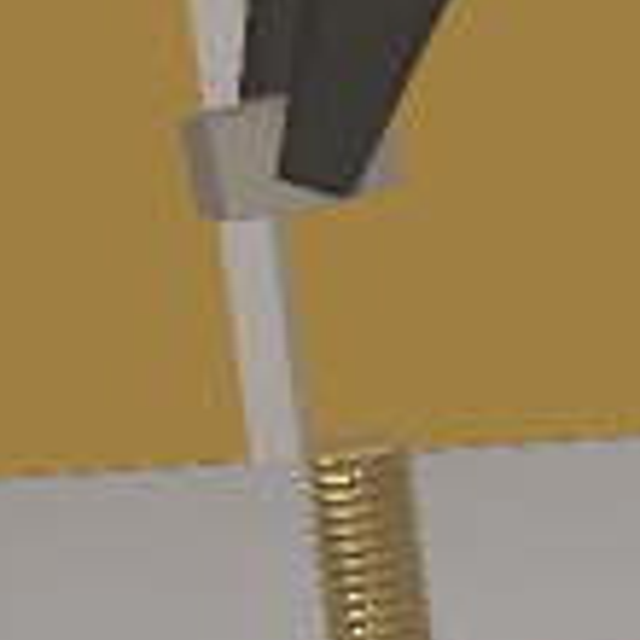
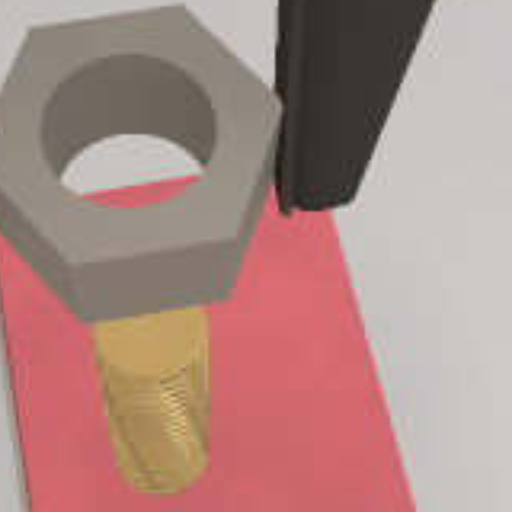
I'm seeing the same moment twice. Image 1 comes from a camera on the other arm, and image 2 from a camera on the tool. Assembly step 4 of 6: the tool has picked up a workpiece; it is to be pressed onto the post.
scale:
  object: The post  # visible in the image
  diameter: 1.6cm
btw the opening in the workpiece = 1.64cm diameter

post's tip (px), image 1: (355, 441)
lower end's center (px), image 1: (300, 200)
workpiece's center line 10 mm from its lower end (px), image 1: (286, 128)
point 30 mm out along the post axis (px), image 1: (330, 230)
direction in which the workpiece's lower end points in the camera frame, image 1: [0.16, 0.94, 0.30]
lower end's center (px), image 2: (133, 202)
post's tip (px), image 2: (148, 325)
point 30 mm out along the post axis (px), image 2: (136, 197)
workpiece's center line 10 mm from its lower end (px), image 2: (129, 150)
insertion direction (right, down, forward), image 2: [0.04, 0.39, 0.92]
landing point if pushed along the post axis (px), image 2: (148, 350)
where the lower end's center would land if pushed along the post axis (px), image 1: (330, 445)
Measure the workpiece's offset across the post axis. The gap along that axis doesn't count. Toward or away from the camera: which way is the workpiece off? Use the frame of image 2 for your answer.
Toward the camera
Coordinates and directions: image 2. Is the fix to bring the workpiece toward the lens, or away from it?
Away from the lens, 3.6 mm.
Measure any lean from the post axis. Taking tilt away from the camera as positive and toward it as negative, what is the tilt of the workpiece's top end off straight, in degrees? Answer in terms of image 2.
-4°
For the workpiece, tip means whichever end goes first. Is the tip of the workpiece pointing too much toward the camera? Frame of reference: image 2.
No
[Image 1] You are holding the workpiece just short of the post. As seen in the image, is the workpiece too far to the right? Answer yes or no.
No
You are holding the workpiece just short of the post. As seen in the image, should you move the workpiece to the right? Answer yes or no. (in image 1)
Yes
